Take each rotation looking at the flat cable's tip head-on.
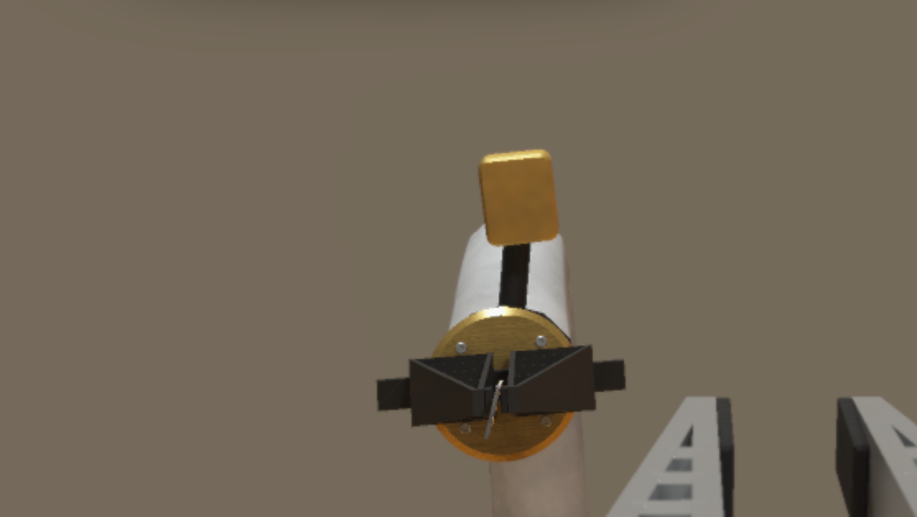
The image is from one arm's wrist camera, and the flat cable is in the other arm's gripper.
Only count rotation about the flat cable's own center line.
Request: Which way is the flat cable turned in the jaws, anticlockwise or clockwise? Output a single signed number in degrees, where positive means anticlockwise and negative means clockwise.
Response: -16
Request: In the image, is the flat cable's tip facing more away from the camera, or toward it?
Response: toward
